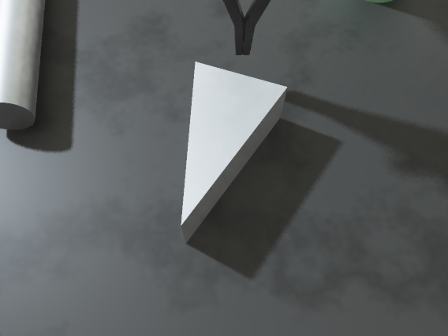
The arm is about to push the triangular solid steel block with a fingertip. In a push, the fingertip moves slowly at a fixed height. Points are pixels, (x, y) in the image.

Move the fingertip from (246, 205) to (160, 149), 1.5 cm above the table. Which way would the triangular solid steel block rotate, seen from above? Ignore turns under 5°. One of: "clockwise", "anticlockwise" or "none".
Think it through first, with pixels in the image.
In the image, it goes mostly left.
The center of mass is at (222, 134).
The push's line passes below the center of mass.
Pushing left, below the center of mass, turns it clockwise.
Answer: clockwise
